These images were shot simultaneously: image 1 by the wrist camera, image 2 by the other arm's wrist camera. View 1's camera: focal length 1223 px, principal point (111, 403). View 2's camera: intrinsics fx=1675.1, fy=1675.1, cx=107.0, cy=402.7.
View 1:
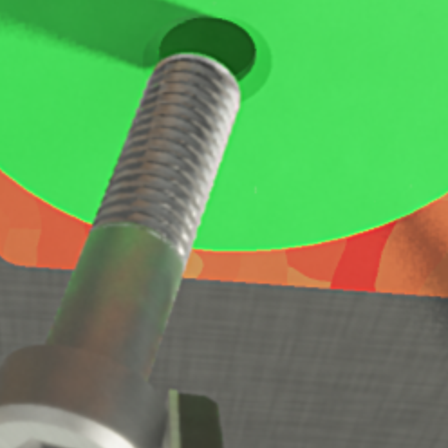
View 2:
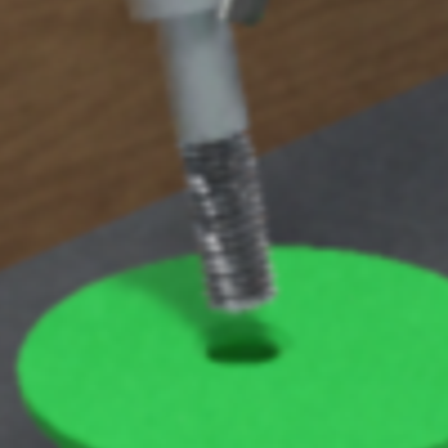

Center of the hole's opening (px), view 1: (207, 63)
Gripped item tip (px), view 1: (195, 87)
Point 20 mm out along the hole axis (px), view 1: (202, 183)
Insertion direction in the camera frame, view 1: [0.07, -0.86, 0.50]
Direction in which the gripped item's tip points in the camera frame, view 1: [0.28, -0.81, 0.51]
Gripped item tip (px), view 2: (242, 301)
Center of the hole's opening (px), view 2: (242, 342)
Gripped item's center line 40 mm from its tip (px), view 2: (198, 59)
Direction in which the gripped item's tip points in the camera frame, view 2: [0.20, 0.93, 0.31]
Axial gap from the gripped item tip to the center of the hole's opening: 6.3 mm
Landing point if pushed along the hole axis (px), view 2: (243, 336)
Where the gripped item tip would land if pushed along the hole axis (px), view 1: (197, 51)
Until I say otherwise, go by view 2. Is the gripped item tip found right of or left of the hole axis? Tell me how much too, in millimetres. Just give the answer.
Right, 0.2 mm
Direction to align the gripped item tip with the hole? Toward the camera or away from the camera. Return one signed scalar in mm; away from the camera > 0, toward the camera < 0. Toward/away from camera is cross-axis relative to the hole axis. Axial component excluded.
-2.4
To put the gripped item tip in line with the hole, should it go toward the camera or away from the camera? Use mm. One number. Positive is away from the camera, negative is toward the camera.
-2.4
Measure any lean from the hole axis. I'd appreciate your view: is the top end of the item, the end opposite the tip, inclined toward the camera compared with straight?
No
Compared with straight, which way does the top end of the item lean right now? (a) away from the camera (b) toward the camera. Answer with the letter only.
a
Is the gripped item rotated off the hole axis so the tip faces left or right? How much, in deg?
Right, 8 degrees
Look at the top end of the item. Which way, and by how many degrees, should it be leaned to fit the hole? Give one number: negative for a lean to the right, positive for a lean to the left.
-8°
